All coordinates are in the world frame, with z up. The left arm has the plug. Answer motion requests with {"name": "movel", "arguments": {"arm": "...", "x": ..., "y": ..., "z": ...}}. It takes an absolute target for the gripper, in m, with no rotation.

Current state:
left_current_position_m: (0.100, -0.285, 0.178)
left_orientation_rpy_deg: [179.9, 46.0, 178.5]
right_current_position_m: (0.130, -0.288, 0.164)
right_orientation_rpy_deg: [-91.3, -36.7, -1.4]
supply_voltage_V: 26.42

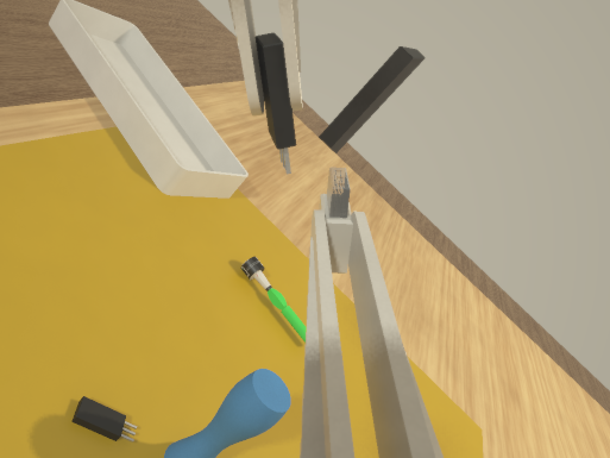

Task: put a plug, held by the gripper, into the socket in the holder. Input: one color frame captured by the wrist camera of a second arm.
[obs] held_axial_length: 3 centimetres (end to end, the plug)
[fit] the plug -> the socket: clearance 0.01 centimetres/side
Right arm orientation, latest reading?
[-91.3, -36.7, -1.4]
